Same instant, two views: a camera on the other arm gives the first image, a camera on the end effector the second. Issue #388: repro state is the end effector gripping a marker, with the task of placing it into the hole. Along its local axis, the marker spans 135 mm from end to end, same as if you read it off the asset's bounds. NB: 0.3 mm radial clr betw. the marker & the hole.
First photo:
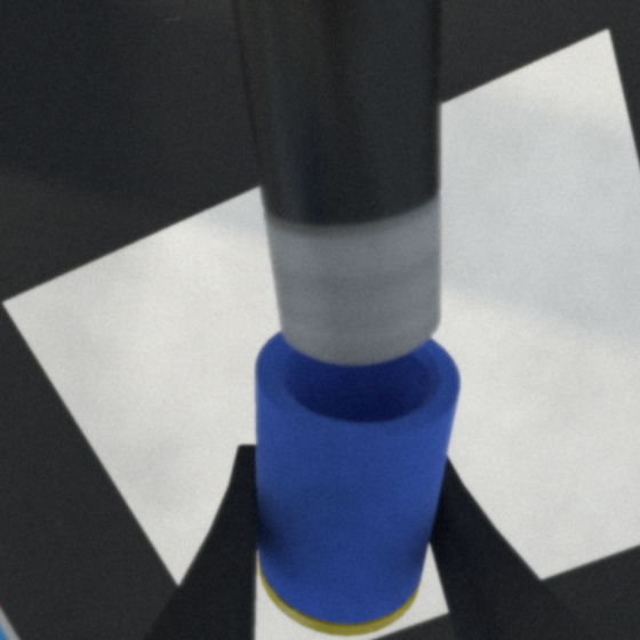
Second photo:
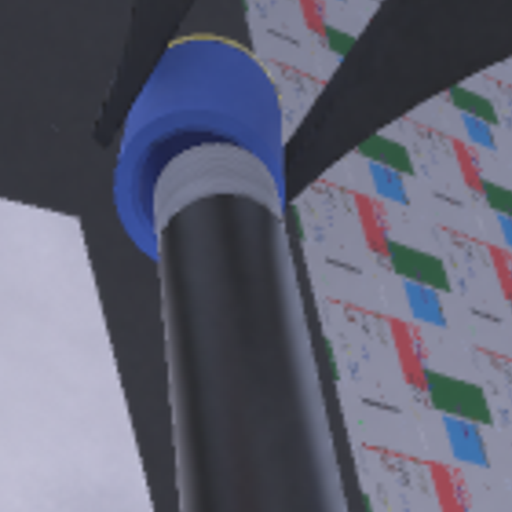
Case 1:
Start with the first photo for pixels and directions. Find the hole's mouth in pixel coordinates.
[356, 368]
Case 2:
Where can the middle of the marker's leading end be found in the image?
[359, 326]
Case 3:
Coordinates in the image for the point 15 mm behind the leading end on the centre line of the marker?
[348, 174]
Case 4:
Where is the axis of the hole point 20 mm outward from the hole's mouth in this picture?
[372, 188]
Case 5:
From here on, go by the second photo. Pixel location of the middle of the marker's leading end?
[215, 198]
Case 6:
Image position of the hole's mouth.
[200, 194]
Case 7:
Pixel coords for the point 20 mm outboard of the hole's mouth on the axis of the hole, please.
[194, 259]
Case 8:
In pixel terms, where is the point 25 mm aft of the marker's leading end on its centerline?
[232, 308]
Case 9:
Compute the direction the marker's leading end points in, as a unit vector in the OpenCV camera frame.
[-0.15, -0.69, 0.71]
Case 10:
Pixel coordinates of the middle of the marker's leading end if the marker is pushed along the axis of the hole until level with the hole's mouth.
[216, 176]
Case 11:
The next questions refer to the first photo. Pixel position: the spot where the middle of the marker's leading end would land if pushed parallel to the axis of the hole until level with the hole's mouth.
[354, 386]
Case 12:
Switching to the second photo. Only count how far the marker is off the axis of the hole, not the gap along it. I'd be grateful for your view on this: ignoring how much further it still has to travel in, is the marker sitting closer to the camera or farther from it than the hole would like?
closer
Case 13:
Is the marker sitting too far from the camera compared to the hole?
No
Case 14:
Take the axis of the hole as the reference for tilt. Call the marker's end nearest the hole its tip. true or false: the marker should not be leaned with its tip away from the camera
false
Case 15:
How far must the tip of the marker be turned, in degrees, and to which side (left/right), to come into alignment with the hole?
6 degrees, right
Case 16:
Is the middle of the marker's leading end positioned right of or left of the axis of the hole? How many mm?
2.0 mm right
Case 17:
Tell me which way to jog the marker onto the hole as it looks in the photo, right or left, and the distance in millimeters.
Left, 2.0 millimeters
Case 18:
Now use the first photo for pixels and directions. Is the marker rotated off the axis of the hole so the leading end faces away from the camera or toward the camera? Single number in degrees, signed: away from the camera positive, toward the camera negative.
-1
